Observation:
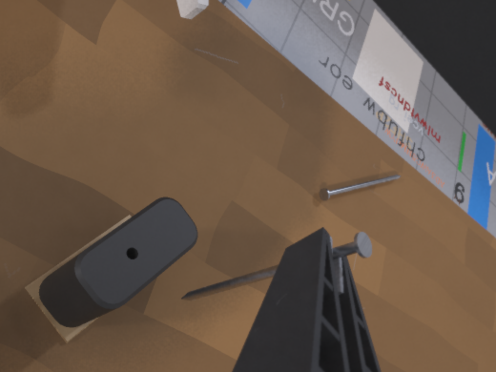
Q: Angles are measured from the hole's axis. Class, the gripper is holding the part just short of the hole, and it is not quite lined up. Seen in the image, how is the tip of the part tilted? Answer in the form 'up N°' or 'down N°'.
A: up 5°

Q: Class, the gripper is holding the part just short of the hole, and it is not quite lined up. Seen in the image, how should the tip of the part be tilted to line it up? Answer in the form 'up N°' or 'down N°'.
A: down 5°

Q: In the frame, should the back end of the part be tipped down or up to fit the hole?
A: up

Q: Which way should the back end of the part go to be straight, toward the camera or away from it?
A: Toward the camera, by 10°.

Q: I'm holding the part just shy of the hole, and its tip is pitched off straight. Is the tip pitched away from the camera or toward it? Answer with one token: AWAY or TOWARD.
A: TOWARD

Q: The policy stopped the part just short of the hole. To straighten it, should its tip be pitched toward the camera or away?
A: Its tip should be pitched away from the camera.

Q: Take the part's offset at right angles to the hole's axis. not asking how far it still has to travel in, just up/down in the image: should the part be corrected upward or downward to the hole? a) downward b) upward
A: b

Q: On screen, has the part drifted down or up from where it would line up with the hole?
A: Down

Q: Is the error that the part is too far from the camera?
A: Yes

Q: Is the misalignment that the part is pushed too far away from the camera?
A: Yes

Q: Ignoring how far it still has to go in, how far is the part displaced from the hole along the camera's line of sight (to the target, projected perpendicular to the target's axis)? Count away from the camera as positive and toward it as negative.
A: +8.3 mm
